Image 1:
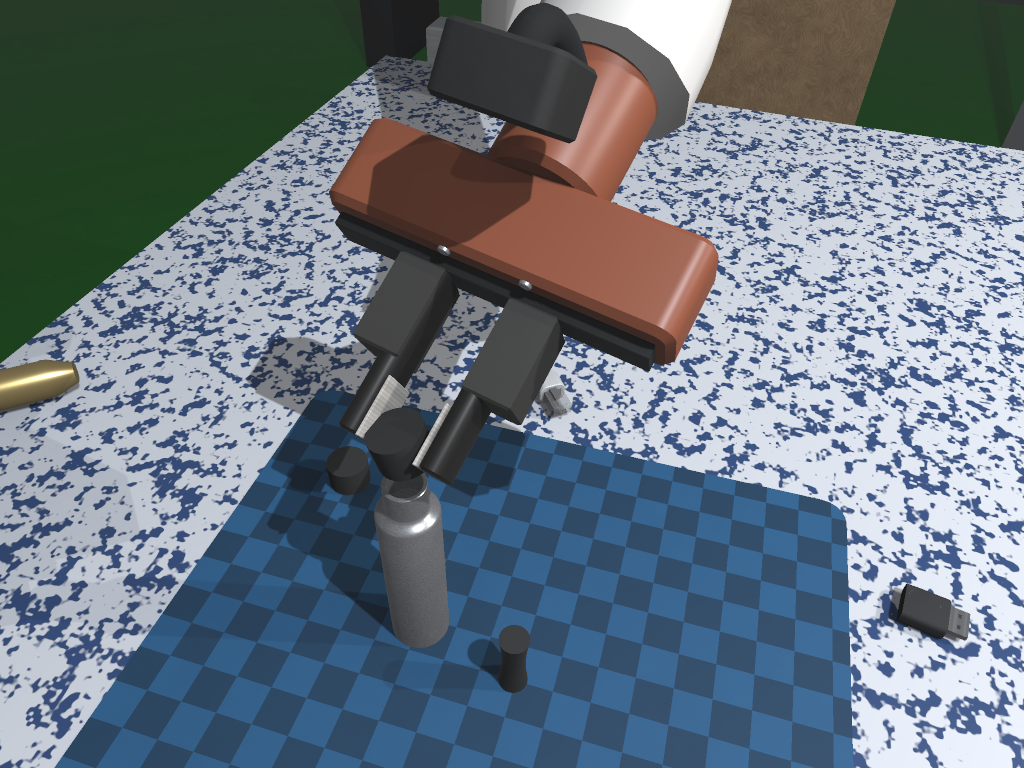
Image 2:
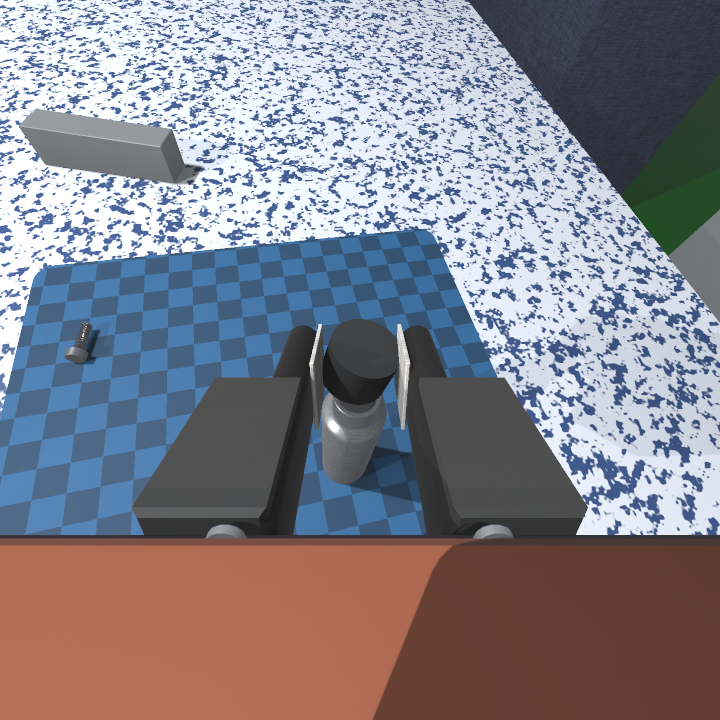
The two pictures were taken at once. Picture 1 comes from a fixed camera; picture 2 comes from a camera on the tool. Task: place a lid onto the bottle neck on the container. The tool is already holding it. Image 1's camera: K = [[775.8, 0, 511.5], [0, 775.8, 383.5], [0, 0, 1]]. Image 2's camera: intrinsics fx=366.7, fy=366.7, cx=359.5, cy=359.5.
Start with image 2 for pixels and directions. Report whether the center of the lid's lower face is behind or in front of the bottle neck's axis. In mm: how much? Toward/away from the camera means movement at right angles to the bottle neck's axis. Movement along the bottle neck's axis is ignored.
In front, 0.7 mm

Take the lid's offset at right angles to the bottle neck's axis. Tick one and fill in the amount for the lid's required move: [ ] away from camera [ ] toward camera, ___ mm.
Away from camera, 0.7 mm

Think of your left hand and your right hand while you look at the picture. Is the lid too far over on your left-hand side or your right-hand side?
It's too far over on the left-hand side.

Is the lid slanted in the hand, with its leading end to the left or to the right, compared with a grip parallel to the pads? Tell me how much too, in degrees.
Left, 16°

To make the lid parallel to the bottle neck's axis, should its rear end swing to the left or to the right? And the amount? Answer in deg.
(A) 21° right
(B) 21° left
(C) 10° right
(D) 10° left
D

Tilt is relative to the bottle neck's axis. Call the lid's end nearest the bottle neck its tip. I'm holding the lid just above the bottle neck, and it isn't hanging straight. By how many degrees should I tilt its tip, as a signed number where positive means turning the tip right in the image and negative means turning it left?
10°

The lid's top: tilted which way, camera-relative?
Away from the camera.

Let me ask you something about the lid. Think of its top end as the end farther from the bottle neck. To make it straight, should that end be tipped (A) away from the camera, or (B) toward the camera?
B
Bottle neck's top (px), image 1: [404, 483]
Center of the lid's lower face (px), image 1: [407, 457]
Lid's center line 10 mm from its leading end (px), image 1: [398, 439]
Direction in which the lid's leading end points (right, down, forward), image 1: [0.22, 0.70, 0.68]
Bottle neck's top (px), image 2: [357, 394]
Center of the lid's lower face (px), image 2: [353, 375]
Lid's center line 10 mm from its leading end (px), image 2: [362, 357]
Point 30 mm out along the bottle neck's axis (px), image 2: [365, 352]
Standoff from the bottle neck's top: 15.5 mm
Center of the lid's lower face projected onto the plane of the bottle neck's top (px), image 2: [350, 394]
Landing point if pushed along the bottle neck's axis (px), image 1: [410, 485]
